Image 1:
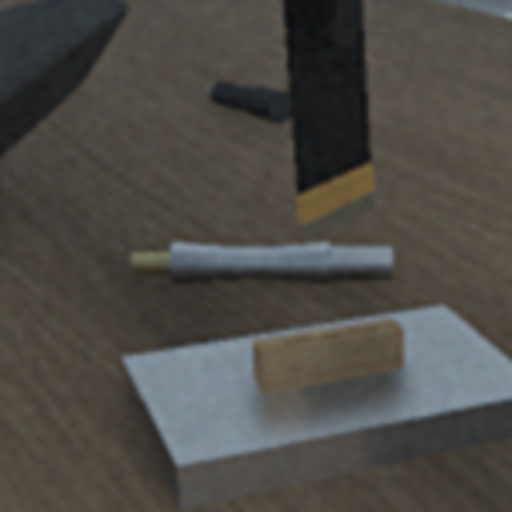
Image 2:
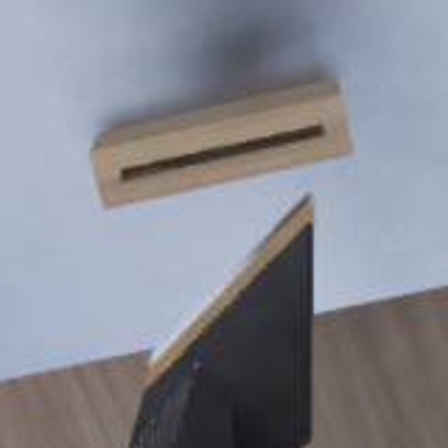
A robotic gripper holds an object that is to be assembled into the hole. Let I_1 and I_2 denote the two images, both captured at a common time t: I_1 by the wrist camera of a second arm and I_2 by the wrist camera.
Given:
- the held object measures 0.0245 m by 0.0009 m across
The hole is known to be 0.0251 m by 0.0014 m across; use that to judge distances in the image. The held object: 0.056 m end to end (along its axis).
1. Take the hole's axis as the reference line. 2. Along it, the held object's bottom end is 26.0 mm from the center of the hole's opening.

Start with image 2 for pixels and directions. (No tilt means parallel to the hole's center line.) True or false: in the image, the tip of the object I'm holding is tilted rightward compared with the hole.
True
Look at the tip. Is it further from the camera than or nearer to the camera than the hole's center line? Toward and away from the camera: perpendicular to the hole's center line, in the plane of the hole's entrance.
further
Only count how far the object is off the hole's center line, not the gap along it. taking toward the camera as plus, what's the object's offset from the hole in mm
-6.4 mm
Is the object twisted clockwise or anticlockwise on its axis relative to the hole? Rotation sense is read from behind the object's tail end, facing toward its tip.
anticlockwise
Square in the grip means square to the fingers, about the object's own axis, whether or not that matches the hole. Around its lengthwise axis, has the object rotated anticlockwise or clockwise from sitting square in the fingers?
clockwise
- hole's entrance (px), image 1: [329, 334]
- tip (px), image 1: [338, 225]
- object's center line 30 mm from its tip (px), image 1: [329, 79]
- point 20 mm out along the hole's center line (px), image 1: [327, 244]
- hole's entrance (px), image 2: [220, 153]
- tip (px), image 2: [232, 276]
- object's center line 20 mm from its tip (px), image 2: [219, 350]
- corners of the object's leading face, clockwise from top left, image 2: [307, 192], [314, 197], [160, 356], [154, 351]
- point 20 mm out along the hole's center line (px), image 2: [217, 200]
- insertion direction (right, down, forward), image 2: [0.02, -0.34, 0.94]
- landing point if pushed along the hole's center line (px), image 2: [234, 204]
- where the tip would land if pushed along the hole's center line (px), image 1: [340, 346]
